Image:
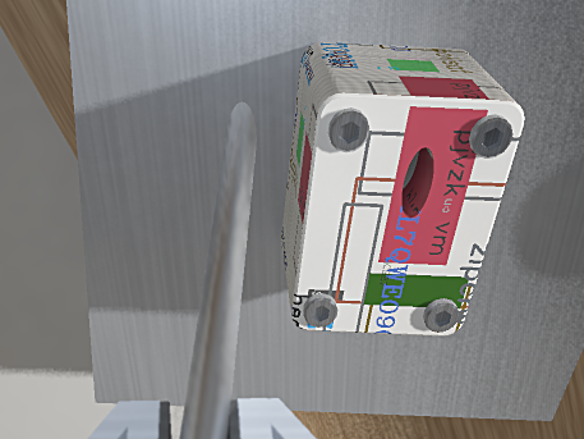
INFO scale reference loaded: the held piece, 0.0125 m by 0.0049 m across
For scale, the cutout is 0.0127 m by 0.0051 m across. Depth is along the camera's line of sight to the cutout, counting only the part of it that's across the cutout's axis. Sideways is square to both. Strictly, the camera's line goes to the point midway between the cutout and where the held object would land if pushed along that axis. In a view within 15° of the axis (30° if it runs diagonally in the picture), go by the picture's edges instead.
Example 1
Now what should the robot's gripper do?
Tilt the held piece's rear end 7° to the right and 6° nearer to the camera, pivoting on its tip. Turn it 3° clockwise, as seen from its rear end. Move the held piece 25.4 mm to the right and 22.4 mm further from the camera. Then guide it straight in.

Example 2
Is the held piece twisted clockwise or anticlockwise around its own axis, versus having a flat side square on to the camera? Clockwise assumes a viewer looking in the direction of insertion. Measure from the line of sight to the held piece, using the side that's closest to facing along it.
anticlockwise

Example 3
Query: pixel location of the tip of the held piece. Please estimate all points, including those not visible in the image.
(241, 141)

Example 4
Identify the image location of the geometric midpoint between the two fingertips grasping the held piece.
(199, 423)

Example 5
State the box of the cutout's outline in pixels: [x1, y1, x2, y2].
[401, 148, 434, 217]

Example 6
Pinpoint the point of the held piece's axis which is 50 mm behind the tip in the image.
(215, 345)

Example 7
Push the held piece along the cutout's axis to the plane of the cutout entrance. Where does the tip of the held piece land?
(240, 121)
